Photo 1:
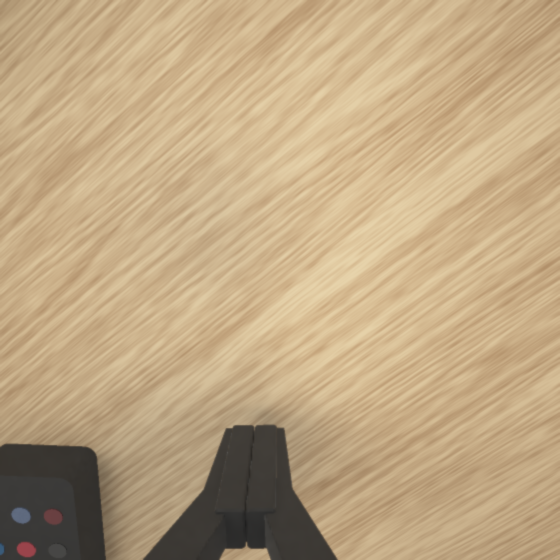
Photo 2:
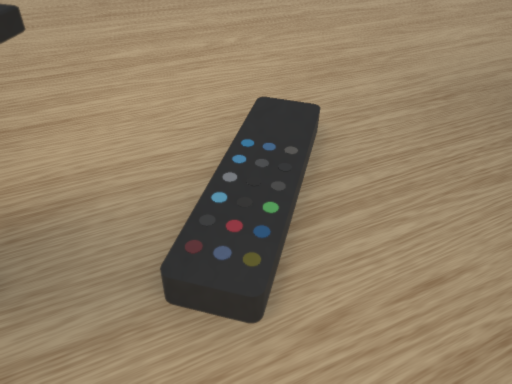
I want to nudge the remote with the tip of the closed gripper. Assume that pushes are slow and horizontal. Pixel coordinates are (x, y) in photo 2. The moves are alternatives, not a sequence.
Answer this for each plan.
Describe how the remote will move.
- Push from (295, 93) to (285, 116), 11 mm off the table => It slides along with almost no turn.
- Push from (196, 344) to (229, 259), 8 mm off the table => It slides along with almost no turn.
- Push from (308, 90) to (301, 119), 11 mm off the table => It slides along with almost no turn.
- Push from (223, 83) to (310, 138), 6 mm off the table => It slides, and turns clockwise by about 20° (seen from above).
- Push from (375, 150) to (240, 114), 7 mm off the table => It slides, and turns counterclockwise by about 35° (seen from above).
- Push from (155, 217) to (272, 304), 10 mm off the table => It slides, and turns counterclockwise by about 30° (seen from above).
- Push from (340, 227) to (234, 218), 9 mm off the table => It slides, and turns clockwise by about 25° (seen from above).
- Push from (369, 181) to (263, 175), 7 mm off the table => It slides, and turns counterclockwise by about 15° (seen from above).
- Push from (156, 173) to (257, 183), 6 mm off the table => It slides along with almost no turn.
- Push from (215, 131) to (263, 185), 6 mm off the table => It slides, and turns clockwise by about 15° (seen from above).
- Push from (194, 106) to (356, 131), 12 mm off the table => It slides, and turns clockwise by about 40° (seen from above).
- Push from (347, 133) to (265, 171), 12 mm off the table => It slides, and turns counterclockwise by about 15° (seen from above).
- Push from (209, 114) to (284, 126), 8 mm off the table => It slides, and turns clockwise by about 20° (seen from above).
